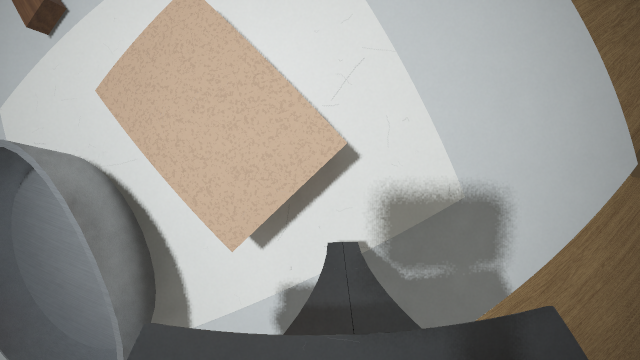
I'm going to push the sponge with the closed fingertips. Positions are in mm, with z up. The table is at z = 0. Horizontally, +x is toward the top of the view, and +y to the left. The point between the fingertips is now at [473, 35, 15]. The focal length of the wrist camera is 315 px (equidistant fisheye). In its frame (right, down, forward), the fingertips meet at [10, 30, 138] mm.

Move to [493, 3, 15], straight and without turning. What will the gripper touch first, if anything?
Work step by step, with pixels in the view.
Path of the gripper's tip: [342, 246] to [415, 200]
Height above the table: 15 mm to 15 mm
Nothing is in the way.
Answer: Nothing

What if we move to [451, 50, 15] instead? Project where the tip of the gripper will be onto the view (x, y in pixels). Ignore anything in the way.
[309, 290]

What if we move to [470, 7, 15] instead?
[404, 250]
